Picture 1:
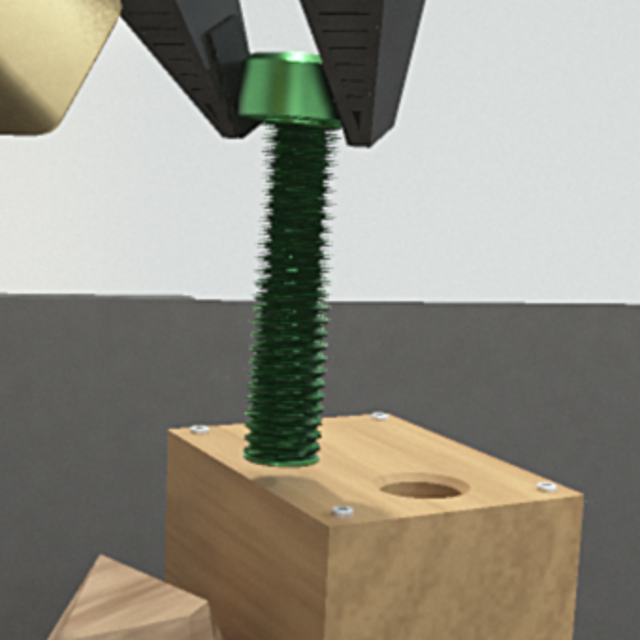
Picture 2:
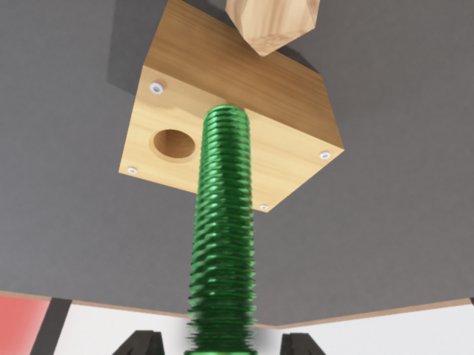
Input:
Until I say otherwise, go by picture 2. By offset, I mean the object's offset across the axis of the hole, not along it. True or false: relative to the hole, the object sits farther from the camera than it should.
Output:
False

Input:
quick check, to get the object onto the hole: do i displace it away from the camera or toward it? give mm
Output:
away from the camera, 22.3 mm

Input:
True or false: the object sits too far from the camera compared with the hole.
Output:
False

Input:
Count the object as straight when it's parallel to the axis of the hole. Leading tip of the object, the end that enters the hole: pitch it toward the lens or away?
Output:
Away

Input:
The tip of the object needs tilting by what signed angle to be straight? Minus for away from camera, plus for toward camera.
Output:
-3°

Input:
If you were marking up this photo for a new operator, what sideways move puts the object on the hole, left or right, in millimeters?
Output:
Left, 17.8 mm
